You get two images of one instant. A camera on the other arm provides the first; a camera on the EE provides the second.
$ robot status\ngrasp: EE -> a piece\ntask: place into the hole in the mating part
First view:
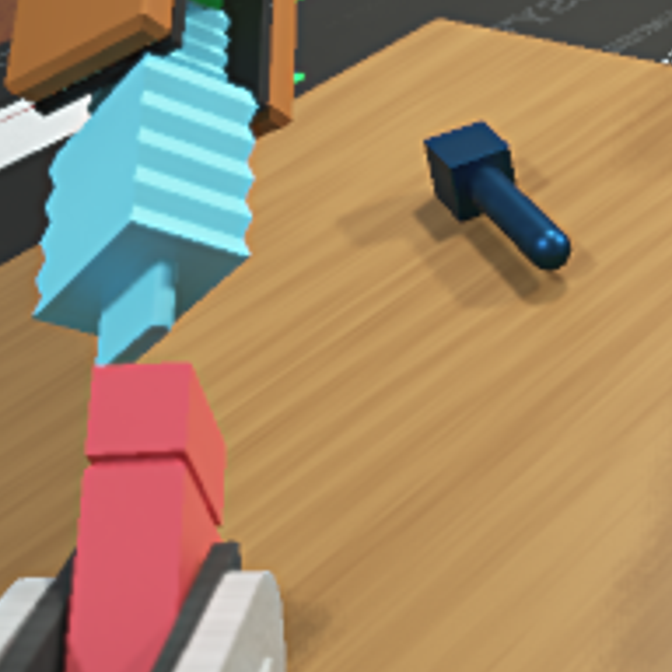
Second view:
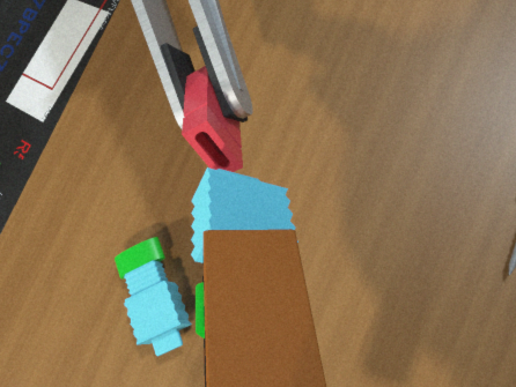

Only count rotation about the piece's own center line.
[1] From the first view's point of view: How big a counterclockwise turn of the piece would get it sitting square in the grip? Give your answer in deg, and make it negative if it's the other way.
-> -19
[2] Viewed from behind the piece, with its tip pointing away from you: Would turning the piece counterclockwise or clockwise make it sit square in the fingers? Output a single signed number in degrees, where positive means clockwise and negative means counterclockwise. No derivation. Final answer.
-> -19
